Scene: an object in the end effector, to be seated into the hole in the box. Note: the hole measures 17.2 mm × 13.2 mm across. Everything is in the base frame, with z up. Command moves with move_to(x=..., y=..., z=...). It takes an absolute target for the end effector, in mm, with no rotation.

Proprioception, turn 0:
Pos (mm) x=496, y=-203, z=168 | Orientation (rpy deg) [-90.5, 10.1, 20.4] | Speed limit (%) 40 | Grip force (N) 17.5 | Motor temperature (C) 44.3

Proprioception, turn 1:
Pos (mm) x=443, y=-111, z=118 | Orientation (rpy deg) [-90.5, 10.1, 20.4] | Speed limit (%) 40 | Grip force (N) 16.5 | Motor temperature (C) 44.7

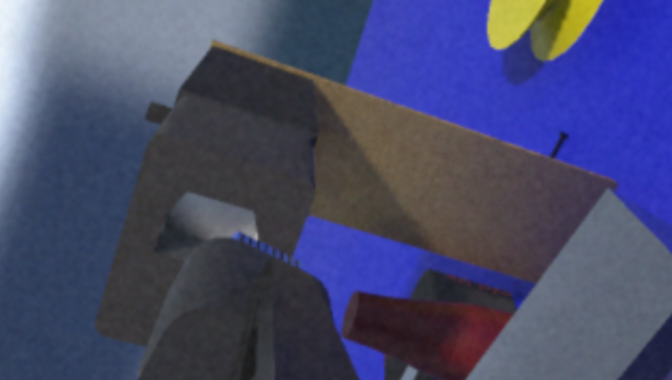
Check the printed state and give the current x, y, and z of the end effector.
x=443, y=-111, z=118
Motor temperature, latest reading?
44.7 C
